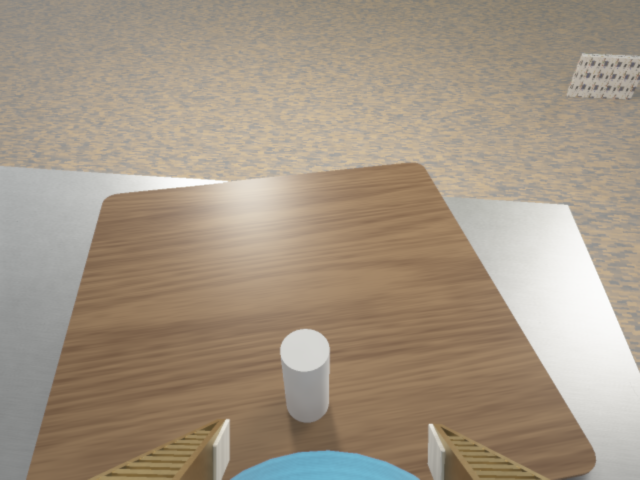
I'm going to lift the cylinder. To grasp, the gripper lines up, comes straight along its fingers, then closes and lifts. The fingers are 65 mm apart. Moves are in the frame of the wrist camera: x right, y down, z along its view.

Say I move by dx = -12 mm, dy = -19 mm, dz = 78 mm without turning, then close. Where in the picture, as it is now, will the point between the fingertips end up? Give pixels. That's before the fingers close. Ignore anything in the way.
(301, 334)

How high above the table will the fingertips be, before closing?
49 mm

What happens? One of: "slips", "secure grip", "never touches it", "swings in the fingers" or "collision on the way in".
secure grip
